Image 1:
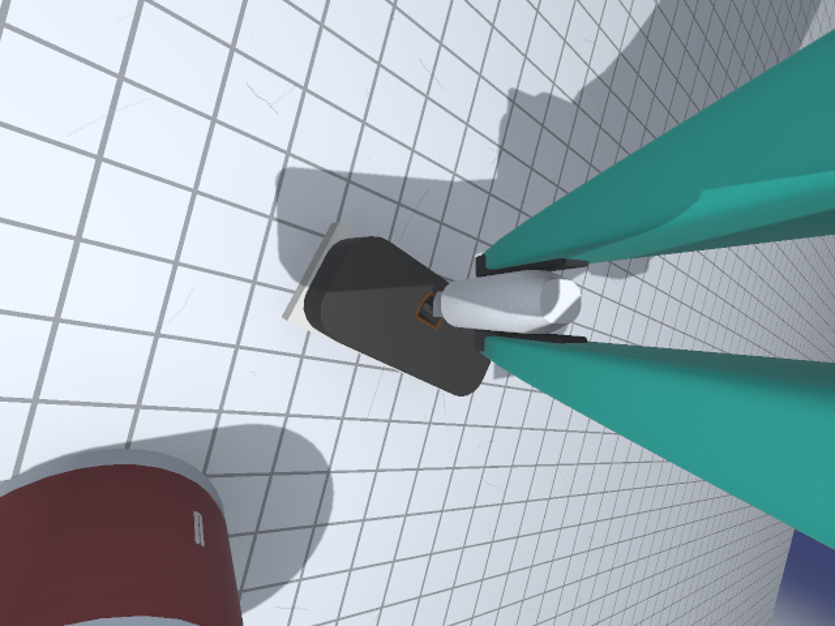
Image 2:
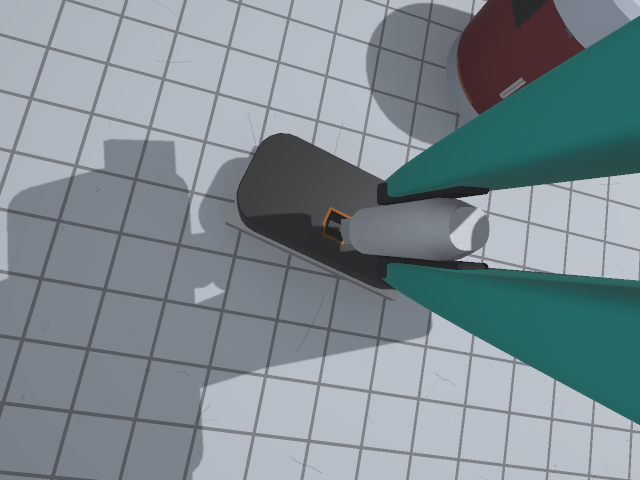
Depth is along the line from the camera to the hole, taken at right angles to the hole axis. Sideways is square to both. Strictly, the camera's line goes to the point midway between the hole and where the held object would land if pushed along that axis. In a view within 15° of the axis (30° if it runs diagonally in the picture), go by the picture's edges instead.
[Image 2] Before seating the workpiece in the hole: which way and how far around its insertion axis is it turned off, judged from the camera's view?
counterclockwise 25.6°
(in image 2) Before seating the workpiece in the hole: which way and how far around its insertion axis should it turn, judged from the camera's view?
clockwise 25.6°
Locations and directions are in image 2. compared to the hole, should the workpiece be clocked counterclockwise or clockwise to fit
clockwise
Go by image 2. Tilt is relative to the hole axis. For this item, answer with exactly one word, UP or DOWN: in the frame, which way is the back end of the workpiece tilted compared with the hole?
DOWN
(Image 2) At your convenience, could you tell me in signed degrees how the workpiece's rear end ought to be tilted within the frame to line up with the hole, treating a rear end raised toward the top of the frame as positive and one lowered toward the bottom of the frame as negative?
+11.6°
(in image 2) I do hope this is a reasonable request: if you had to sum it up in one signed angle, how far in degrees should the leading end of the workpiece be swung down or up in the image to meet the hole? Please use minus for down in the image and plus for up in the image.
-11.6°
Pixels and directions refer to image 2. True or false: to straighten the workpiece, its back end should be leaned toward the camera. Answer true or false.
true
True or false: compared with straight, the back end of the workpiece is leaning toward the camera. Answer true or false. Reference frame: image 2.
false
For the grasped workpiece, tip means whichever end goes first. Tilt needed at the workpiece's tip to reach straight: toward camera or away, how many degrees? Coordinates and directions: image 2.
Away, 6.2°
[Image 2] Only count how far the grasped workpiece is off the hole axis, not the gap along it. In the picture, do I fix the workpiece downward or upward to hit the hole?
Fix it upward in the picture.
